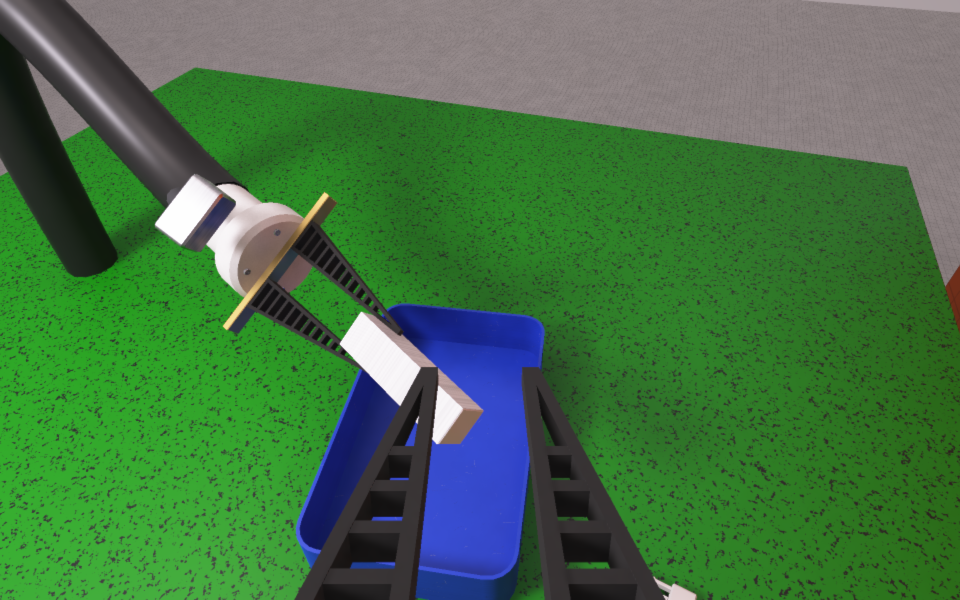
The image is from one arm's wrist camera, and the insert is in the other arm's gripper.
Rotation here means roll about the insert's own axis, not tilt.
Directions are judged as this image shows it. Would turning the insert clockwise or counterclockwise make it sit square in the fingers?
Clockwise

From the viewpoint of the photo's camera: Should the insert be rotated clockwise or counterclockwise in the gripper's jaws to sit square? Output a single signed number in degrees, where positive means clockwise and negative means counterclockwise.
9
